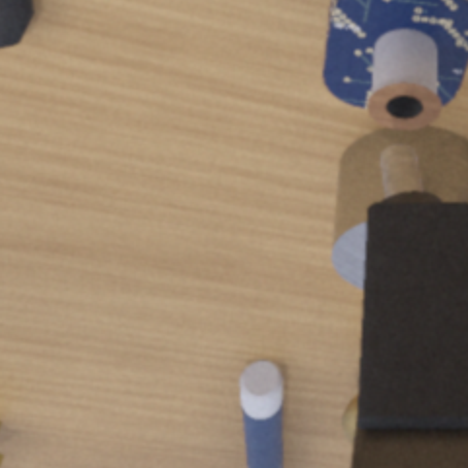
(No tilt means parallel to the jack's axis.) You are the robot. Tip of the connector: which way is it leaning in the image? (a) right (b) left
b
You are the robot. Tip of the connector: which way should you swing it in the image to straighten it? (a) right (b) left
a
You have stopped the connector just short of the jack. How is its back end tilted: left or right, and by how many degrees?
Right, 9°
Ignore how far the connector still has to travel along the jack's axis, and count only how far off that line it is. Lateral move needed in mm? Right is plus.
1.0 mm
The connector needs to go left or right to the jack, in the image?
Right
